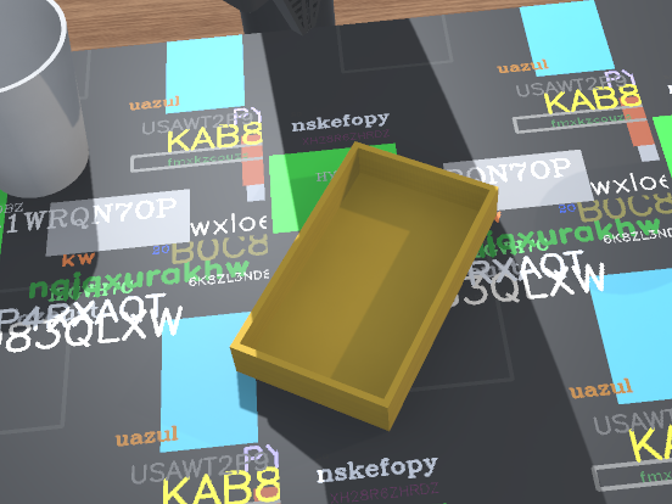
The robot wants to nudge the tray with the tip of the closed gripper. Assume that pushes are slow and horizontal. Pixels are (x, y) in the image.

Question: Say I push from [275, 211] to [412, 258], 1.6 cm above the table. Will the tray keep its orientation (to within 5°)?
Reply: No.
